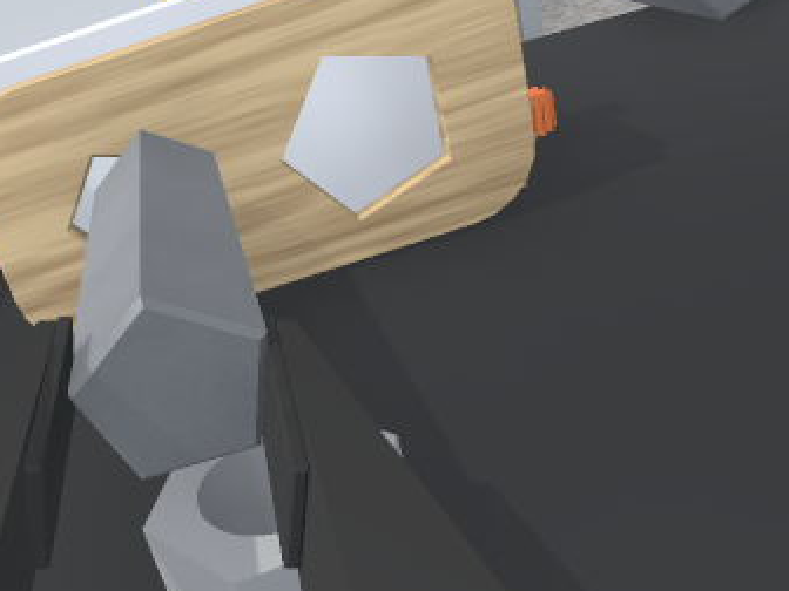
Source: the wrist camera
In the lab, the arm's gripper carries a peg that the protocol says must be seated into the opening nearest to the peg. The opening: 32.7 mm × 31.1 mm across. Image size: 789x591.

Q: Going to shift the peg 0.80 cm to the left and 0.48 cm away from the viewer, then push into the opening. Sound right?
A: Not yet. Swing the peg's back end 3 deg to the right, pivoting on its tip. Roll it 17 deg anticlockwise, as seen from its back end. Then make that move, and guide it straight in.
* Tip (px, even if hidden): [160, 189]
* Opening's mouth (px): [133, 209]
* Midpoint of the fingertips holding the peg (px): [166, 359]
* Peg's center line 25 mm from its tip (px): [162, 220]
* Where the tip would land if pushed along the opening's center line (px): [159, 186]
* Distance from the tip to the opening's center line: 0.93 cm
